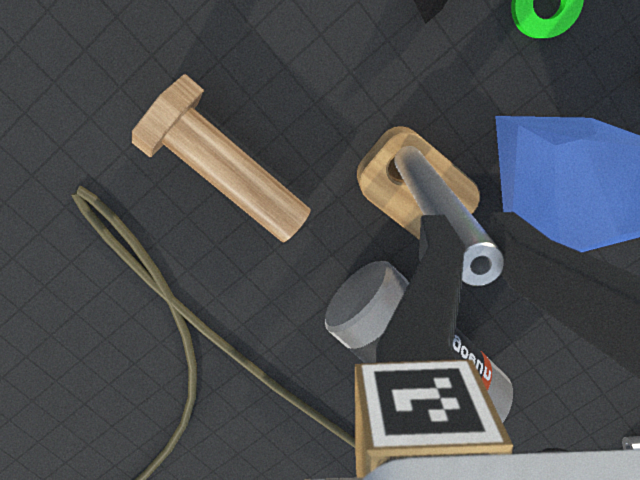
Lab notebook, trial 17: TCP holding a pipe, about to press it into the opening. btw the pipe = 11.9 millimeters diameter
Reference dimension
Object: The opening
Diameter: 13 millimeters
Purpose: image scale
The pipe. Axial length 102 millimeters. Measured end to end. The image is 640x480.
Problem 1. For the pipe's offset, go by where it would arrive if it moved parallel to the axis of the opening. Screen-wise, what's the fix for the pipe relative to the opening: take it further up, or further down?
Take it further down on the screen.
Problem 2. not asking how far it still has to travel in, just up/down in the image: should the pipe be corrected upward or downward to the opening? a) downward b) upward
a
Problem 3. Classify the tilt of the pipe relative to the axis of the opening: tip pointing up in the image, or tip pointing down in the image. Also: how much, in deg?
up, 3.0°
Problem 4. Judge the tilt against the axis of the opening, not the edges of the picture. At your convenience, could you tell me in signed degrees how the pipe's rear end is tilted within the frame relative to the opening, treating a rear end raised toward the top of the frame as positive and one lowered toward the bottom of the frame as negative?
-3.0°
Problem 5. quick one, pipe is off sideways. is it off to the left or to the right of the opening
to the right
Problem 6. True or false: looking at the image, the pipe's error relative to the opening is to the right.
True
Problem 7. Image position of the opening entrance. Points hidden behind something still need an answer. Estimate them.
[403, 168]
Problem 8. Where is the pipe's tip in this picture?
[408, 159]
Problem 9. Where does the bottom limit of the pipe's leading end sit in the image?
[407, 172]
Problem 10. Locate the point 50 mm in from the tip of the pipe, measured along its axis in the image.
[434, 197]
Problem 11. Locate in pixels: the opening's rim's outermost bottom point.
[402, 183]
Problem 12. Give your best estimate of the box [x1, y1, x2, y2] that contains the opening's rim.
[388, 154, 417, 183]
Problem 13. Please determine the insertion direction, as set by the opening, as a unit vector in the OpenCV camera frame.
[-0.01, -0.35, 0.94]
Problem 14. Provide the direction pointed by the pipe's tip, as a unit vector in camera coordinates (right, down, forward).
[-0.01, -0.40, 0.92]
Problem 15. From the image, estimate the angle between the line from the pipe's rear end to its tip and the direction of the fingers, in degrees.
0.0°
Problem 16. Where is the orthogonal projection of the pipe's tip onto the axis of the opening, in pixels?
[404, 170]
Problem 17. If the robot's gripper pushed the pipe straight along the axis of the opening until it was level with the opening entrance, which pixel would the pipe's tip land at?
[407, 158]
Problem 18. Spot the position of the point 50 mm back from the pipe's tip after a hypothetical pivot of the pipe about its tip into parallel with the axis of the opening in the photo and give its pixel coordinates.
[434, 190]
